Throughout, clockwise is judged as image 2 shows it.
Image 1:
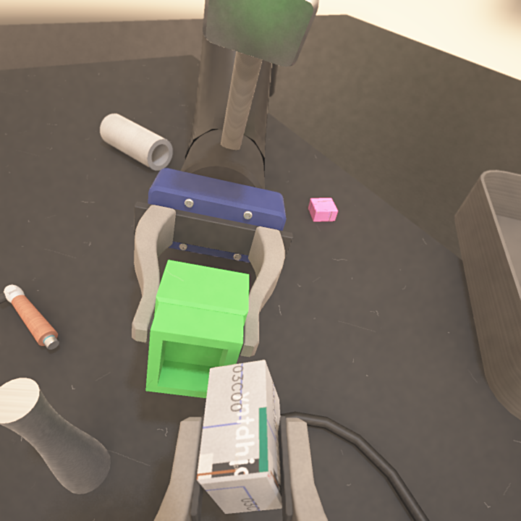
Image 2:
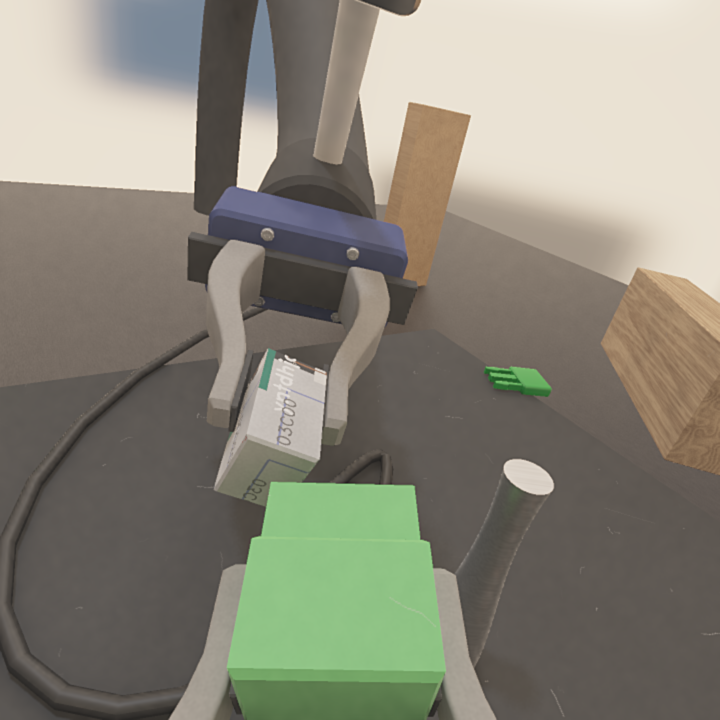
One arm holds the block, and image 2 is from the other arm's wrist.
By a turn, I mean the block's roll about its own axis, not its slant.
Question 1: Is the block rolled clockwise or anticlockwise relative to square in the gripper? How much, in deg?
15° clockwise
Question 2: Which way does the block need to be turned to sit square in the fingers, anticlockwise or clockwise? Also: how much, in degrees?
15° anticlockwise
